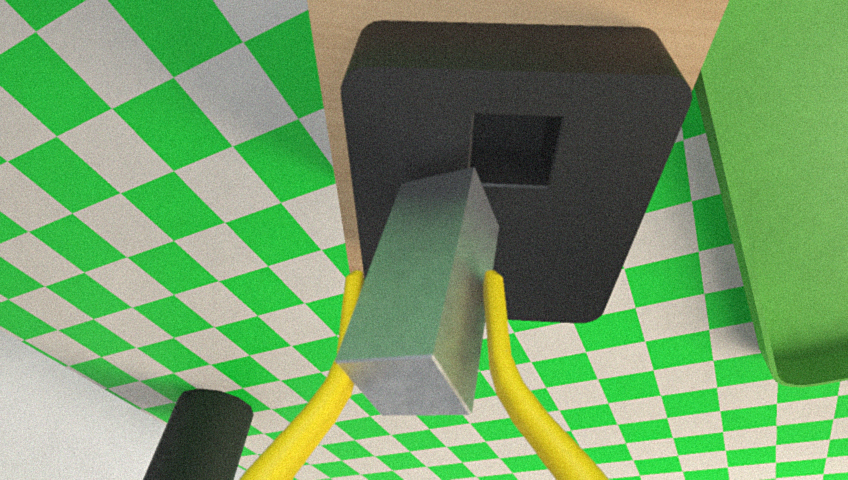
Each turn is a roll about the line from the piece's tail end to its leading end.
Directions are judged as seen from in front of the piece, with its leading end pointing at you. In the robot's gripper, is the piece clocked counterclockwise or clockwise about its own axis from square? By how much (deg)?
23.2° clockwise
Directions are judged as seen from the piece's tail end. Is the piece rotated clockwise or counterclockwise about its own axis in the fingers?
Counterclockwise
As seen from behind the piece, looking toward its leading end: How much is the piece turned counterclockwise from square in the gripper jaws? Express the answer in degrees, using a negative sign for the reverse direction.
23.2
